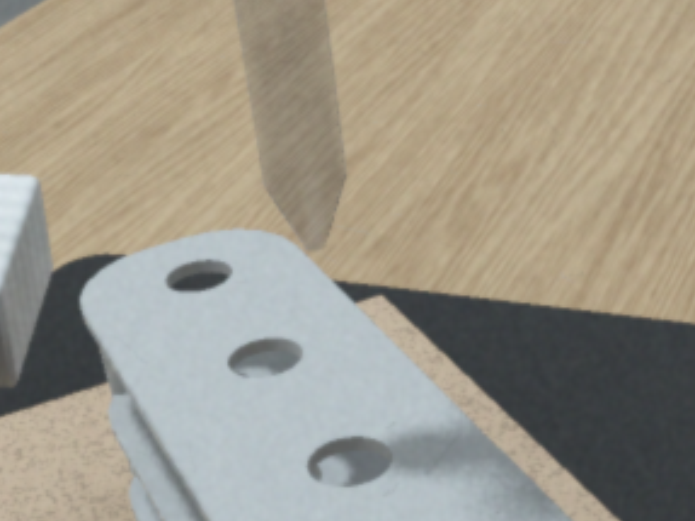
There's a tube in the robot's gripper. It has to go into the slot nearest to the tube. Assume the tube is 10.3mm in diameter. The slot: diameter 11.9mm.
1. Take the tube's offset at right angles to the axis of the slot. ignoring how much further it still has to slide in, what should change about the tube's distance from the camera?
make it closer
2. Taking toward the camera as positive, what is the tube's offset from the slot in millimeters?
-1.2 mm
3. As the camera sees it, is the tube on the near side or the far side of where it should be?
the far side
